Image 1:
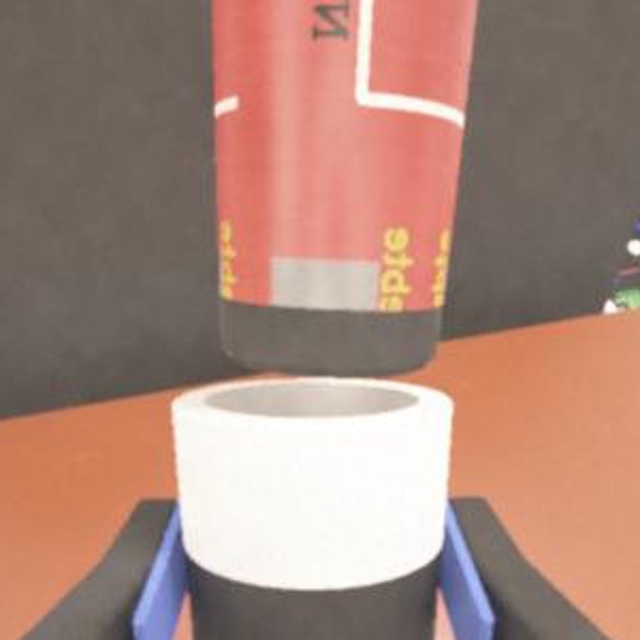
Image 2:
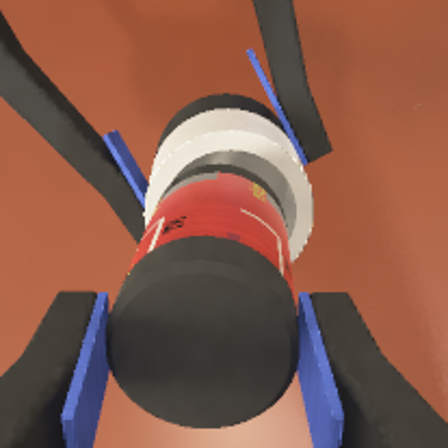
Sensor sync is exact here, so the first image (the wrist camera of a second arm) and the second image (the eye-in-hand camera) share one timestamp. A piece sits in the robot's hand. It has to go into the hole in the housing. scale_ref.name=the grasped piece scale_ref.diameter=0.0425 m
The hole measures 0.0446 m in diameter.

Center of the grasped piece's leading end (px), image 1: (328, 358)
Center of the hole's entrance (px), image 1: (312, 397)
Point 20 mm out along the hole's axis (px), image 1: (311, 295)
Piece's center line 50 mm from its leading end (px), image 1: (341, 59)
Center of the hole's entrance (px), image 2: (229, 216)
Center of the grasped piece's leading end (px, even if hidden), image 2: (219, 227)
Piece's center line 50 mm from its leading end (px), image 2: (209, 296)
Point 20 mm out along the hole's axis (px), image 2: (231, 240)
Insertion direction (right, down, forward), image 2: [-0.02, -0.50, 0.86]
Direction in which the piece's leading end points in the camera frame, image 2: [0.06, -0.46, 0.88]
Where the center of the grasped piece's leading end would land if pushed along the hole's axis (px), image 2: (219, 218)
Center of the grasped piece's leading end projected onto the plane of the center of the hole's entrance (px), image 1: (328, 398)

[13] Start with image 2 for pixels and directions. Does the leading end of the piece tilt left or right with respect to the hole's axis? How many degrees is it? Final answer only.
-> Right, 3.9°

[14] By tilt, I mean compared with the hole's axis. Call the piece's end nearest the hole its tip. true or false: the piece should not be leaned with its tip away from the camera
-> true

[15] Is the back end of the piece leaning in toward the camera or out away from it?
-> toward

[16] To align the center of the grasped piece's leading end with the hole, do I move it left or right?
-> Right

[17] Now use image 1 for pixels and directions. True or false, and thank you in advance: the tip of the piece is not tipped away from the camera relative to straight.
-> False

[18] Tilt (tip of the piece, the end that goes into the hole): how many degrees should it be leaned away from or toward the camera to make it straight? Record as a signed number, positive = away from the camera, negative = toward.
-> -4.2°
